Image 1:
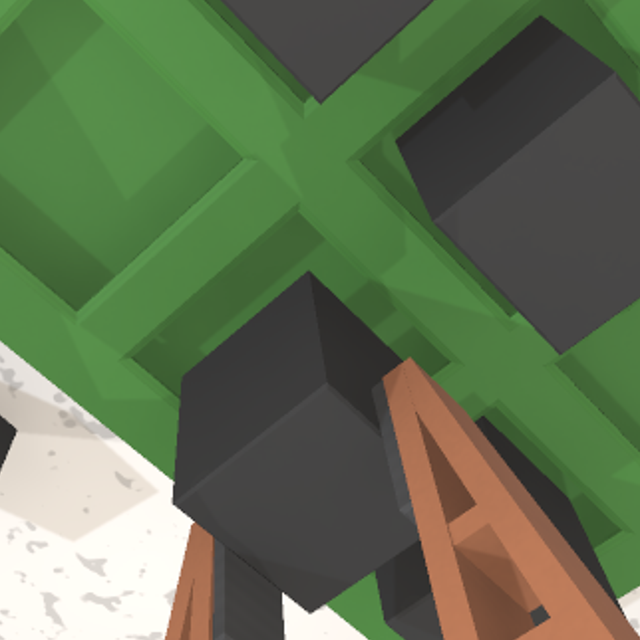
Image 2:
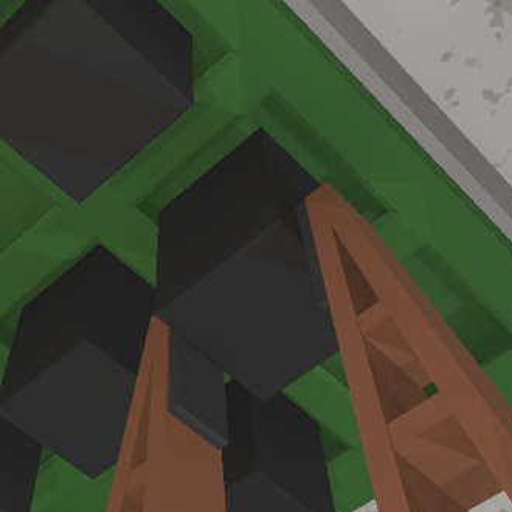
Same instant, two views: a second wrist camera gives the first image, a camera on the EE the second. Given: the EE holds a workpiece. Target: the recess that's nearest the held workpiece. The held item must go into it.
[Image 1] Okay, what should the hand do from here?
It's lined up and straight, so push it straight in.
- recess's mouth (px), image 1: [291, 363]
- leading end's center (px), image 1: [302, 376]
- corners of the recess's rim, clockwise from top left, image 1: [130, 361], [298, 214], [452, 365], [284, 491]
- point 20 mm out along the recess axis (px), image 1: [301, 458]
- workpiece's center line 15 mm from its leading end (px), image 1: [310, 447]
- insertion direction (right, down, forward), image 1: [0.02, -0.47, 0.88]
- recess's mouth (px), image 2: [262, 211]
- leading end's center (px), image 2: [254, 211]
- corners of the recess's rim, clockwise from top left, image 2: [135, 209], [270, 95], [389, 213], [254, 311]
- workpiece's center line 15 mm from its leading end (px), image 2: [263, 269]
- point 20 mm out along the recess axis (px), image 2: [274, 291]
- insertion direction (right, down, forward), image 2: [0.02, -0.47, 0.88]
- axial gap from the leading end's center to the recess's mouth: 2 mm
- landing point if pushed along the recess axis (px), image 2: [253, 206]
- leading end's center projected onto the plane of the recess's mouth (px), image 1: [301, 370]
